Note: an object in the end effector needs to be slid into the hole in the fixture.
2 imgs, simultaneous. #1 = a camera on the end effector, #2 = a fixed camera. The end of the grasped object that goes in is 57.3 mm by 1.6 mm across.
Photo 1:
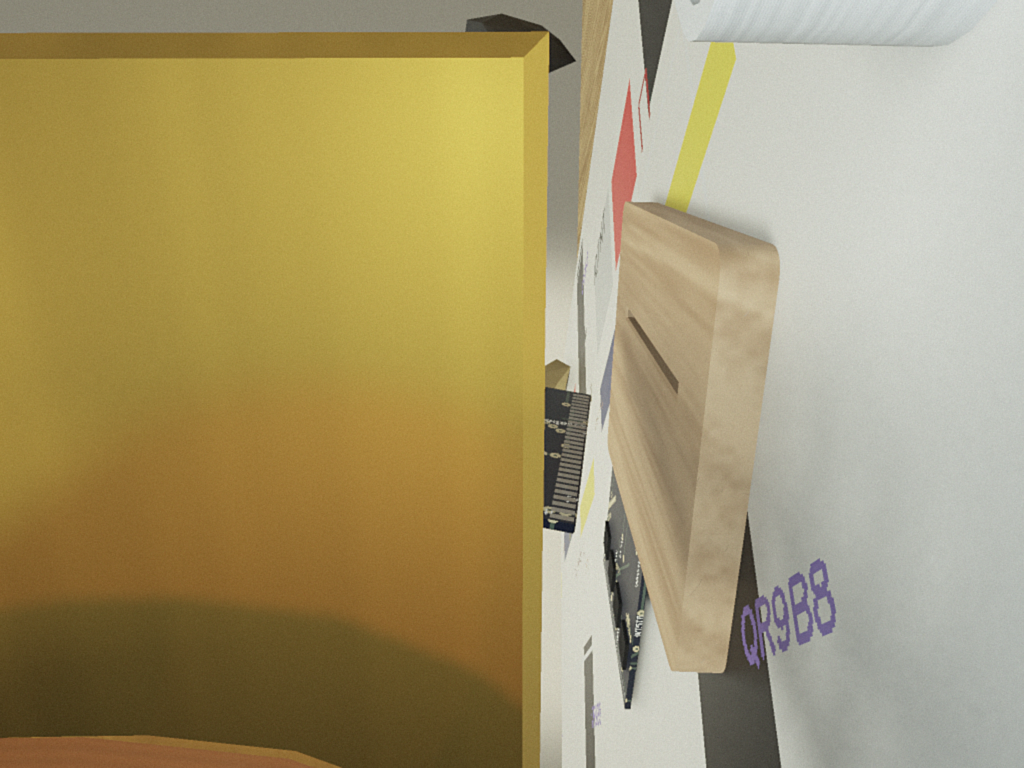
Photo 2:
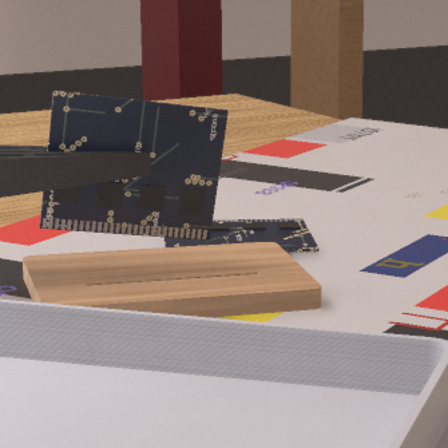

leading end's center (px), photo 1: [584, 450]
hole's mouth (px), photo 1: [646, 343]
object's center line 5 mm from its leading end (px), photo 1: [557, 445]
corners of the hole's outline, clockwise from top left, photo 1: [626, 307], [677, 383], [676, 398], [625, 317]
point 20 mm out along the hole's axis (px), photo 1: [543, 341]
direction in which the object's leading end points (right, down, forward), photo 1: [0.98, 0.17, -0.09]
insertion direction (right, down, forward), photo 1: [1.00, 0.03, -0.01]
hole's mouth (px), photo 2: [174, 278]
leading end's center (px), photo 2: [126, 234]
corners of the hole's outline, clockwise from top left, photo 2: [86, 283], [256, 271], [258, 273], [87, 285]
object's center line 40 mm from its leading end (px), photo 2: [140, 123]
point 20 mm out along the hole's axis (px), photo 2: [173, 221]
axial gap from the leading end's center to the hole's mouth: 12.0 mm
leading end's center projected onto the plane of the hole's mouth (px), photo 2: [127, 267]
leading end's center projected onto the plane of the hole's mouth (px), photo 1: [650, 452]

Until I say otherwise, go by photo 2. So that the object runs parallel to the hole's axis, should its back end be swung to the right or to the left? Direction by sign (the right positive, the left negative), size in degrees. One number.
-8

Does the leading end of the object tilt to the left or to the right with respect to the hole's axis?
left

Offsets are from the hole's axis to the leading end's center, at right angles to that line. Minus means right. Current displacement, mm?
15.5 mm

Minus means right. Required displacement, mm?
-15.5 mm

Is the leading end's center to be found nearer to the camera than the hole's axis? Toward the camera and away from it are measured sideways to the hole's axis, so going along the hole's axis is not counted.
no

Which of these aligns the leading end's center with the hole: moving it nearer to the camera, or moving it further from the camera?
nearer

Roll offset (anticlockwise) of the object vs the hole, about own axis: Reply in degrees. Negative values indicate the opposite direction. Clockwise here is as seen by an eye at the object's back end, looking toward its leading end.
-1

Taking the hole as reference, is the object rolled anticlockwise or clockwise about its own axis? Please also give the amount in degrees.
clockwise, 1°

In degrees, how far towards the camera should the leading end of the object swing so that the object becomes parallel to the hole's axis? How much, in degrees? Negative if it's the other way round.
5

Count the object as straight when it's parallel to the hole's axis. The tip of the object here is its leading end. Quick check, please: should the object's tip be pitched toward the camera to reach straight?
Yes
